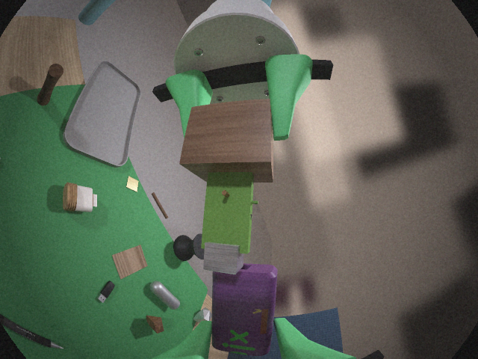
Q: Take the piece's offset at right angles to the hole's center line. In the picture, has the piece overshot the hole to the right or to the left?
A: It has overshot to the left.
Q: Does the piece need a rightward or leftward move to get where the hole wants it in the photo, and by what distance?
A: Rightward, 5.9 mm
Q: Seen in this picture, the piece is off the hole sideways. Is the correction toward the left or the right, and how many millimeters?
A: Toward the right, 5.9 mm
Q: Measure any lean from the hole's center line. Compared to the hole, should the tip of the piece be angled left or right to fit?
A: Right.
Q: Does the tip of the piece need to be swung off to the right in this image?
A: Yes.
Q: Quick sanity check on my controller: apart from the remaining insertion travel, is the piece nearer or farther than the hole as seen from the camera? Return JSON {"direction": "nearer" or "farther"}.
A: {"direction": "nearer"}
